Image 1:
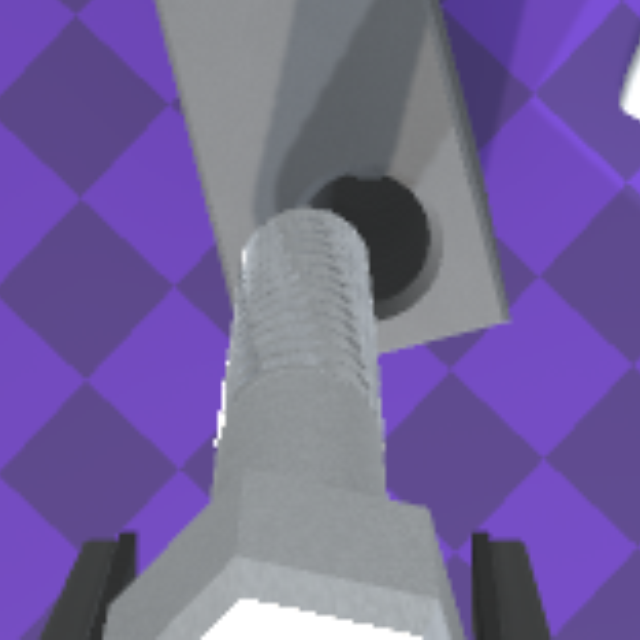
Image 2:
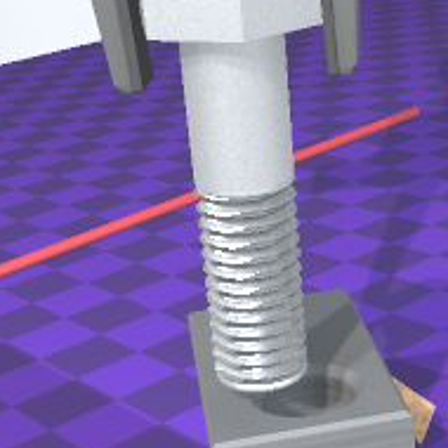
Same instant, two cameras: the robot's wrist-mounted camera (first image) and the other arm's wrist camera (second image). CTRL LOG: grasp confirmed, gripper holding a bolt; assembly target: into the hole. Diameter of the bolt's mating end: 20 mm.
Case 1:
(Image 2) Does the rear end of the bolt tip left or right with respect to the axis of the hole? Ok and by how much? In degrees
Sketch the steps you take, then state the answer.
Tip at [262, 371]
50 mm back along its center line: [240, 141]
If it were straight, that would be at [229, 139]
The difference has a component of 11.7 px right
At about 5.22 px/mm, that's 11.7 / 5.22 = 2.2 mm
Its rear end leans asin(2.2 / 50) = 3° that way, so its tip points left
Answer: Right, 3 degrees

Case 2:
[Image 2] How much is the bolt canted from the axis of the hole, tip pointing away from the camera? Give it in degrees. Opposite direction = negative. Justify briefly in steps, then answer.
If it were straight, the bolt would be seen about 64° from end-on
It's seen about 62° from end-on
Its rear end leans 64 - 62 = 2° toward the camera, so its tip points away from the camera
Answer: +2

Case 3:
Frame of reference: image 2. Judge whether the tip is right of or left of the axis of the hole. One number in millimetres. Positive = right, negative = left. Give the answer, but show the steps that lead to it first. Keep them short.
Tip at [262, 371], hole at [306, 389]
Gap along the axis ≈ 5.6 mm
Pushed straight in, it lands at [265, 394]
Its miss has a component of 41.8 px left
Scale that way ≈ 4.67 px/mm
Offset = 41.8 / 4.67 = 9.0 mm
Answer: -9.0
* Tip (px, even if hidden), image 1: [304, 269]
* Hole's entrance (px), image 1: [364, 243]
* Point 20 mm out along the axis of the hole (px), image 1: [362, 307]
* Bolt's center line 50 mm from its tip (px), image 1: [299, 490]
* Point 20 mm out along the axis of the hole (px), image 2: [296, 303]
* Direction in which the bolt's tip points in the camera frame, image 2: [0.05, 0.87, 0.48]
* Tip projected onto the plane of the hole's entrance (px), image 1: [306, 252]

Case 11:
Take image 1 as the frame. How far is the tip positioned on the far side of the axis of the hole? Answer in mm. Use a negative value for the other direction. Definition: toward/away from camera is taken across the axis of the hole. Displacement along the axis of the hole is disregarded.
+2.2

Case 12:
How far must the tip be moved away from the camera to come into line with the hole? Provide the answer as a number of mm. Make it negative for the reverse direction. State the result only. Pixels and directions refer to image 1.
-2.2
